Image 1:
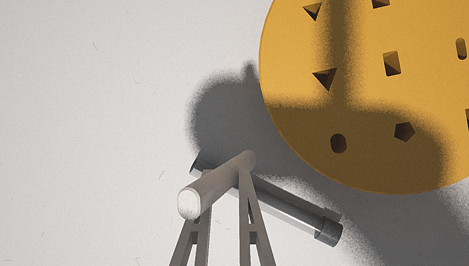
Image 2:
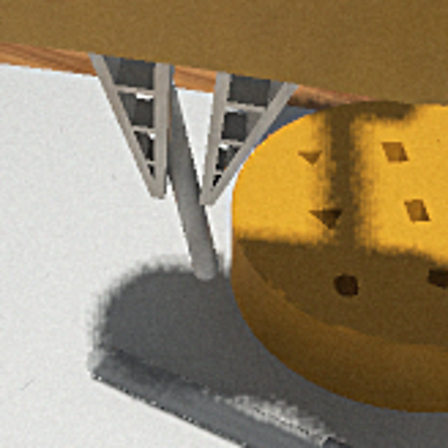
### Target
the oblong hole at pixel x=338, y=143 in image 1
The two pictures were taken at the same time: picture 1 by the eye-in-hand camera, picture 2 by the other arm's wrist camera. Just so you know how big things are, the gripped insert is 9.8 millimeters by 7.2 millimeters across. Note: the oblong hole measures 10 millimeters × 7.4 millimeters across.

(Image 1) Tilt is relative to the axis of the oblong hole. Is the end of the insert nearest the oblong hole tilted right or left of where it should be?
right
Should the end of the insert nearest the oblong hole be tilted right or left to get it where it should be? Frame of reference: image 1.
left
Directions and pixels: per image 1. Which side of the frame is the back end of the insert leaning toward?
Left
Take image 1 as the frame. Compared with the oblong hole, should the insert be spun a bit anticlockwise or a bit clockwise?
anticlockwise
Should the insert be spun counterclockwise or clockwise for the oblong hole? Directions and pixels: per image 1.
Counterclockwise
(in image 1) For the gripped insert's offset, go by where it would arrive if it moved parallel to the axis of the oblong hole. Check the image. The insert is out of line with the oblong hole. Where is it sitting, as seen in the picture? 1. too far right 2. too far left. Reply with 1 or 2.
2
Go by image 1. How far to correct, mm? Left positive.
-43.7 mm
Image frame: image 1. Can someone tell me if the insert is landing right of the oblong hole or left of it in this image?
It's landing left of it.
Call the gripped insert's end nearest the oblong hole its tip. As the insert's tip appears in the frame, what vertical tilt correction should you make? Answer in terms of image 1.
Tip tilted down
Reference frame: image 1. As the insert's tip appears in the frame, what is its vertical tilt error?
Tip tilted up
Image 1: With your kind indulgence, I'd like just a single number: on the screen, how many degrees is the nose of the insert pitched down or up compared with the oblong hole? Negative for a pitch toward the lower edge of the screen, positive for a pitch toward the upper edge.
+2°
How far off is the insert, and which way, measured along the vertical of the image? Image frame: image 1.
7.3 mm toward the bottom
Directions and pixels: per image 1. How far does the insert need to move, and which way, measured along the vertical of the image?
7.3 mm toward the top
